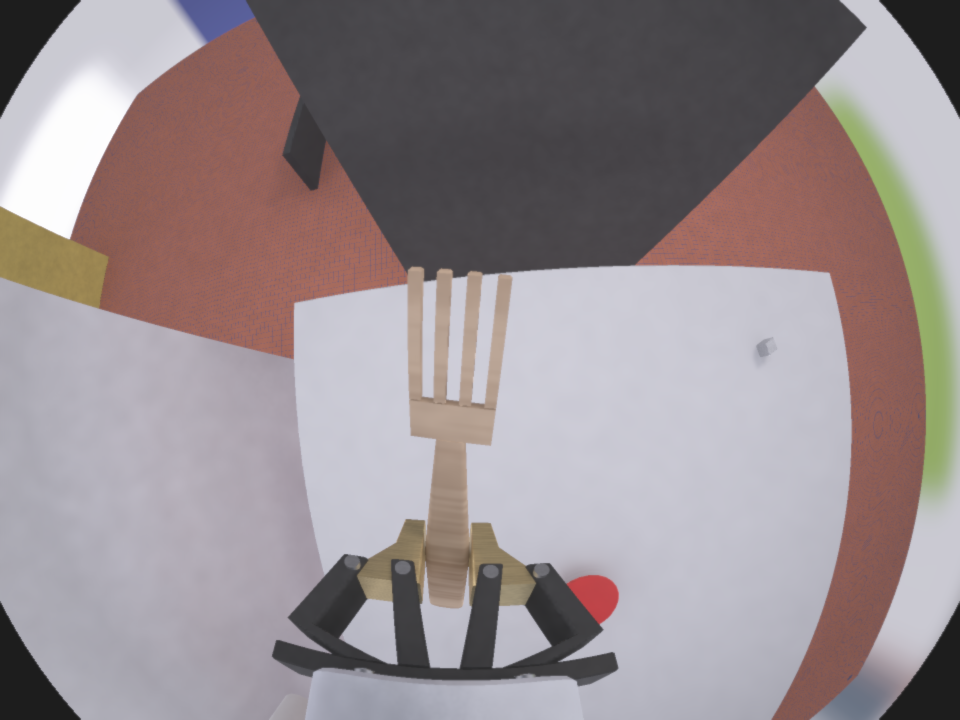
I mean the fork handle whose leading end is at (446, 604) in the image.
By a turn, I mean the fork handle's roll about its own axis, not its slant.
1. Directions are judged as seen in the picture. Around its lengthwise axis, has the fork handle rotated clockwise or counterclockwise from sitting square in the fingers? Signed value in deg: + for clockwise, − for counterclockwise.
6
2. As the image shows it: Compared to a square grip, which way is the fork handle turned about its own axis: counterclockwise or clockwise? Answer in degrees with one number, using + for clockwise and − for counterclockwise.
6
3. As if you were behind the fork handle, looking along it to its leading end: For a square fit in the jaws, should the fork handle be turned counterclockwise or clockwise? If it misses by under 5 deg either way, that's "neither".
counterclockwise
